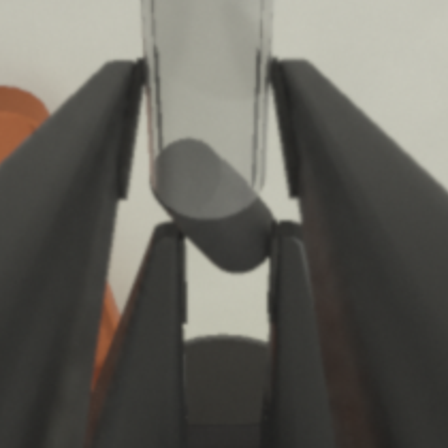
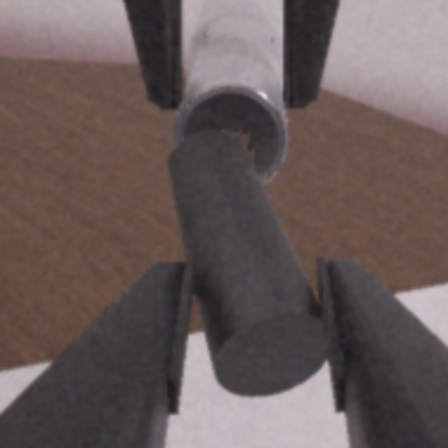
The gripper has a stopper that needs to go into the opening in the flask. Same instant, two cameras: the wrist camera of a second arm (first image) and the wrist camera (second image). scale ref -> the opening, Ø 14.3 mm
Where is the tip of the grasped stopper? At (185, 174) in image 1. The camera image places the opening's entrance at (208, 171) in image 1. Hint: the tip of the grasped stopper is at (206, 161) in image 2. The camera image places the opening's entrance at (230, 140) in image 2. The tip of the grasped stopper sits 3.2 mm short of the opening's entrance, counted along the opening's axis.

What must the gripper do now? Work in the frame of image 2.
Tilt the stopper's back end 18 degrees to the left and 21 degrees nearer to the camera, pivoting on its tip. Move the stopper 3 mm to the right and 3 mm nearer to the camera. Then slide it straight in.
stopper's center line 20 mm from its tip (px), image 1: (217, 209)
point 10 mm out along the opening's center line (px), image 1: (208, 216)
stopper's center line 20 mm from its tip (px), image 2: (240, 259)
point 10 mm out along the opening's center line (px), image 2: (228, 160)
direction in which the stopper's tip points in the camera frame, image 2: [-0.27, -0.56, 0.78]
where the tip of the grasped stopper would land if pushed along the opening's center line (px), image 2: (207, 155)
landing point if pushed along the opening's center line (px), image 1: (184, 160)
